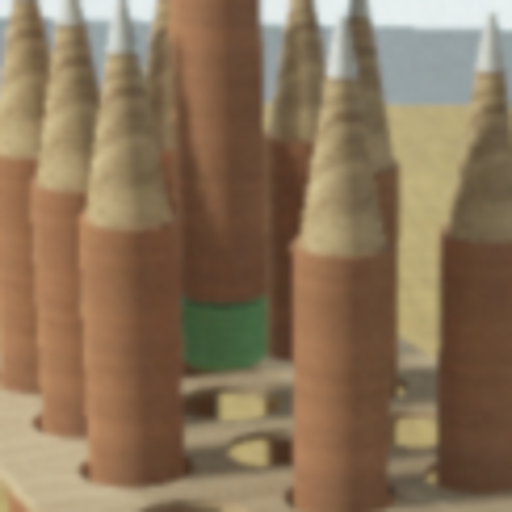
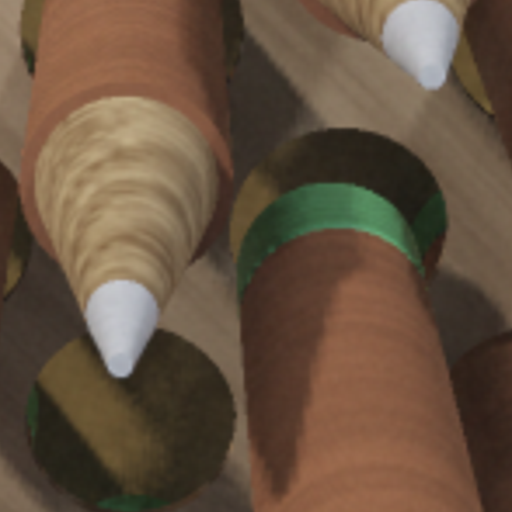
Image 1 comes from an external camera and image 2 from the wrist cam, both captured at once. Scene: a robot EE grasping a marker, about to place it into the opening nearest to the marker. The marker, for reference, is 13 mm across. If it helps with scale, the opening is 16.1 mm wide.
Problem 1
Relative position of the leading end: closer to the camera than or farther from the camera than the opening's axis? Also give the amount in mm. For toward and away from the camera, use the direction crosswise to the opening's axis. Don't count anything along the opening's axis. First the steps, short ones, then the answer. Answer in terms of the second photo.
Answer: The second photo: leading end at (327, 265), opening at (339, 232)
The first photo: leading end at (223, 359), opening at (227, 402)
Let g be the gap along the axis, d the offset away from the second photo's camera, and s the offset to the right in the second photo
s ≈ -1.2 mm
In the second photo it looks 2.1 mm out along the axis: 0.32 g + 0.95 d + 0.01 s = 2.1
In the first photo it looks 6.7 mm out along the axis: 0.94 g - 0.08 d + 0.32 s = 6.7
Solving: g = 7.5 mm, d = -0.3 mm
So: 0.3 mm closer
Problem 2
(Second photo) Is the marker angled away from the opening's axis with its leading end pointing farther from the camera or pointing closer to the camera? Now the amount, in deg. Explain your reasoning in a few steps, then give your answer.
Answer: Leading end at (327, 265)
30 mm back along its center line: (352, 423)
If it were straight, that would be at (351, 423)
The difference has a component of 0.1 px farther from the camera
At about 14.76 px/mm, that's 0.1 / 14.76 = 0.0 mm
Its tail end leans asin(0.0 / 30) = 0° that way
So: 0°
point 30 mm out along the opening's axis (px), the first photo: (224, 215)
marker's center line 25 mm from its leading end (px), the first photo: (220, 201)
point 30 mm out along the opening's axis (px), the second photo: (364, 380)
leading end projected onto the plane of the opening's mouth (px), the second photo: (322, 232)
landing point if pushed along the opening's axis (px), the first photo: (224, 405)
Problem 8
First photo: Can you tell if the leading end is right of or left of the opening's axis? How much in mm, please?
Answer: 0.6 mm left
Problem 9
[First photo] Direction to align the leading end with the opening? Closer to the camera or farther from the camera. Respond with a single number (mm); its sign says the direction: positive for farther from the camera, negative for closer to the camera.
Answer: +1.1
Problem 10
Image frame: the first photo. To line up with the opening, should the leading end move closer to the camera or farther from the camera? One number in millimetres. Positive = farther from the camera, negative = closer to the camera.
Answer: +1.1
